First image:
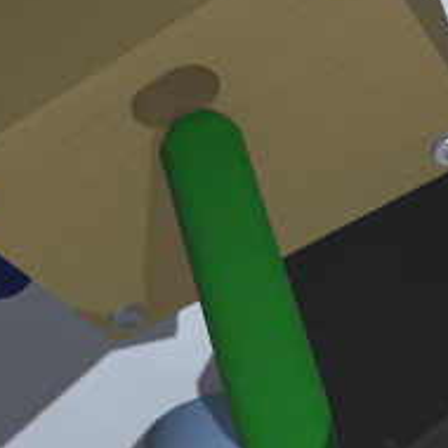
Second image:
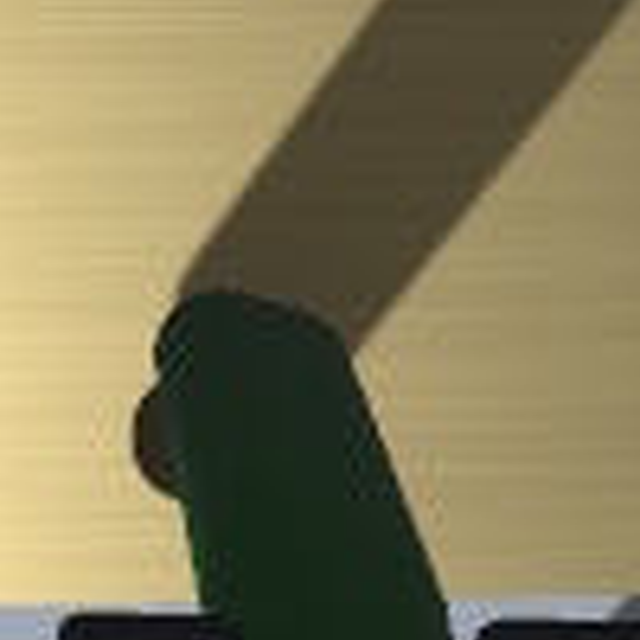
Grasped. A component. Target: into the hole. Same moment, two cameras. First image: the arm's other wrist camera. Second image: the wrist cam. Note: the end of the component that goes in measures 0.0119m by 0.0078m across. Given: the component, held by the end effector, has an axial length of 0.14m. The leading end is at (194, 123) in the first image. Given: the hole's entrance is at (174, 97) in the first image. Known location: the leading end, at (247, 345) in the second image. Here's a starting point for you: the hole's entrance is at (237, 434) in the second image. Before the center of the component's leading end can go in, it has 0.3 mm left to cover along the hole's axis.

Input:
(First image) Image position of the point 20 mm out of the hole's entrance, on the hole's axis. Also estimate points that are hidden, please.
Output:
(199, 206)
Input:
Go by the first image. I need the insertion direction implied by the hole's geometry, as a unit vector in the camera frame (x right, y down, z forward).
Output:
[-0.15, -0.85, 0.50]
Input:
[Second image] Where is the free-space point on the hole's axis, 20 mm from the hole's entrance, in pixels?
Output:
(274, 549)
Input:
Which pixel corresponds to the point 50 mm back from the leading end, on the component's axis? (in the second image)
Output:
(325, 619)
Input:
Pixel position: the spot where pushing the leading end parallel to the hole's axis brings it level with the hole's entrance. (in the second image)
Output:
(246, 344)
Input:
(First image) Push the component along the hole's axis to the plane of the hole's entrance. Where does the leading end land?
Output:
(193, 121)
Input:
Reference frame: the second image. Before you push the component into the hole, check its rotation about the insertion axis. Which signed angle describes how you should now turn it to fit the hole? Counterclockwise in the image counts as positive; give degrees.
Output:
+17°
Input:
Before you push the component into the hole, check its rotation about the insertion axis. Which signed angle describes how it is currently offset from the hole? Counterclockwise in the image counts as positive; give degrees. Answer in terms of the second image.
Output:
-17°
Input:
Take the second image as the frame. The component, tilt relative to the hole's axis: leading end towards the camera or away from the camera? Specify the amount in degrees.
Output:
Away, 3°
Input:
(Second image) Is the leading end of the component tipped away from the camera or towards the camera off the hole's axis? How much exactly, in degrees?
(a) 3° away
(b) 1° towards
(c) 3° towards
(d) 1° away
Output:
a
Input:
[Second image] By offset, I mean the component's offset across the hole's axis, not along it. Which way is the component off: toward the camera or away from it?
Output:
Toward the camera, 5 mm.
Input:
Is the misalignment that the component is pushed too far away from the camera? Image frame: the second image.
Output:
No
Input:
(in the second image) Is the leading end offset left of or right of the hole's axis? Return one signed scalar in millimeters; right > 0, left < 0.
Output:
2
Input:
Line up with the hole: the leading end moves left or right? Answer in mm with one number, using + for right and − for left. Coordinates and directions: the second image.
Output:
-2
